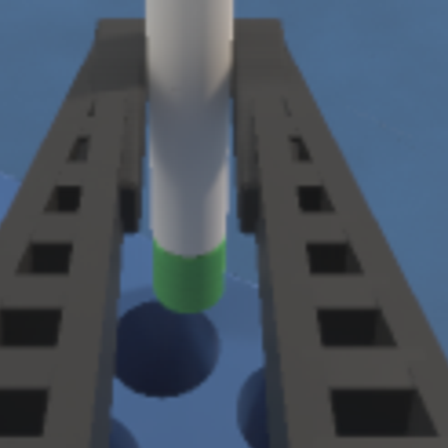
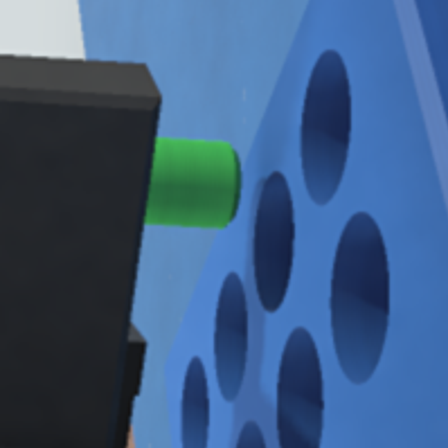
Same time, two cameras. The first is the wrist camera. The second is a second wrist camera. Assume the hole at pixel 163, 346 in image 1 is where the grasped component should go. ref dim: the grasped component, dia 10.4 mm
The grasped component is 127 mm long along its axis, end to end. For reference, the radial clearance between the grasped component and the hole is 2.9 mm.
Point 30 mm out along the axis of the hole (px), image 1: (159, 192)
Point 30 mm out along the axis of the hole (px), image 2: (12, 225)
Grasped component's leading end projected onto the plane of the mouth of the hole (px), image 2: (263, 187)
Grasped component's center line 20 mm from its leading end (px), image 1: (189, 189)
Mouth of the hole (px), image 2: (272, 241)
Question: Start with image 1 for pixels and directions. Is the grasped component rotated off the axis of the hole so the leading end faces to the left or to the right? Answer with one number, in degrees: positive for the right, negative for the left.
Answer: 0
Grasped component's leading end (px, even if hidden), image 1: (188, 288)
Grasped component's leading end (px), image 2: (232, 185)
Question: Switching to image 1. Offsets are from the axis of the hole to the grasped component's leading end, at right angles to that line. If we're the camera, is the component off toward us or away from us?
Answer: away from us
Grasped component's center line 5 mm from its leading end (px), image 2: (190, 183)
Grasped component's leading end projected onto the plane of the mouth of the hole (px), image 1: (188, 305)
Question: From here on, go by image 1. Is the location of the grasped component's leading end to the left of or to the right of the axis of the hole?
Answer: Right
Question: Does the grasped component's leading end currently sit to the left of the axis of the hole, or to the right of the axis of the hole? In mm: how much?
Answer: Right, 3.8 mm
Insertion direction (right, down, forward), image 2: [1.00, 0.06, 0.02]
